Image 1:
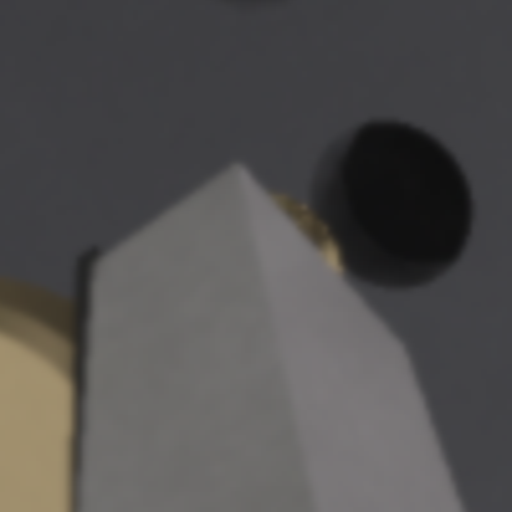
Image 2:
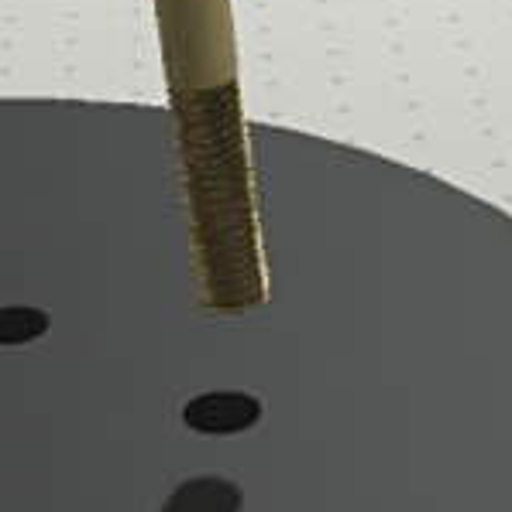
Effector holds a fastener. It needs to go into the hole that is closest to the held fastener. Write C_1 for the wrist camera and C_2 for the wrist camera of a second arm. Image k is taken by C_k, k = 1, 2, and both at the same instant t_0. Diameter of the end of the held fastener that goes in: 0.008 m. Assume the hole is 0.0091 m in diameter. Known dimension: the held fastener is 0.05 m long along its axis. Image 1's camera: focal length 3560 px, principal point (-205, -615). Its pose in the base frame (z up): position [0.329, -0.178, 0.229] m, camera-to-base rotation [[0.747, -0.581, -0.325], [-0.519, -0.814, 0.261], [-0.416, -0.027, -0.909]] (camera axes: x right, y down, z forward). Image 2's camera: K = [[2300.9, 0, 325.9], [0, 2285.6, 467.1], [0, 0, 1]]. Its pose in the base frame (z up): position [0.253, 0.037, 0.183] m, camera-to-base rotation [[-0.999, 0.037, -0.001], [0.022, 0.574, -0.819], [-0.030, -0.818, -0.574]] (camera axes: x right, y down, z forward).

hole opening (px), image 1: (390, 204)
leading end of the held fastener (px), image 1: (266, 267)
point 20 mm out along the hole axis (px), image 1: (283, 278)
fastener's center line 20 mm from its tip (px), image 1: (163, 345)
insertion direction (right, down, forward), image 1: [0.42, 0.03, 0.91]
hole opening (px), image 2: (222, 412)
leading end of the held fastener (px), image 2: (233, 297)
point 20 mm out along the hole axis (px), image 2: (211, 259)
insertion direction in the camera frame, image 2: [0.03, 0.82, 0.57]
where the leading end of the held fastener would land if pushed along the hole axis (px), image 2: (240, 415)
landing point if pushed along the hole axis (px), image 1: (350, 210)
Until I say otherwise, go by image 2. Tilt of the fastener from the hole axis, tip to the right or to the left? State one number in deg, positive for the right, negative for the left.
4
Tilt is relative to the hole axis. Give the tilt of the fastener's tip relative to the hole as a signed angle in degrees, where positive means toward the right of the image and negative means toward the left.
+4°
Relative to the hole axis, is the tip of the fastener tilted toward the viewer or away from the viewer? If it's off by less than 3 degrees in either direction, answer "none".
none
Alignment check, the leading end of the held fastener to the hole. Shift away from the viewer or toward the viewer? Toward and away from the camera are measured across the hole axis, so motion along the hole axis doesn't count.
away
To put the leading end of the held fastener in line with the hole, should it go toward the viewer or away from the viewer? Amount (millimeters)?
1 mm away
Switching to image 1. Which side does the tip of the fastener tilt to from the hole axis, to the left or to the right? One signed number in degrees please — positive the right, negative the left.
-4
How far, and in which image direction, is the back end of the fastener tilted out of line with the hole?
4° to the right
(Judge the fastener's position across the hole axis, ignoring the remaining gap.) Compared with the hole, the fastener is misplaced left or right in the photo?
Left
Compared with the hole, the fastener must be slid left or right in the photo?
Right
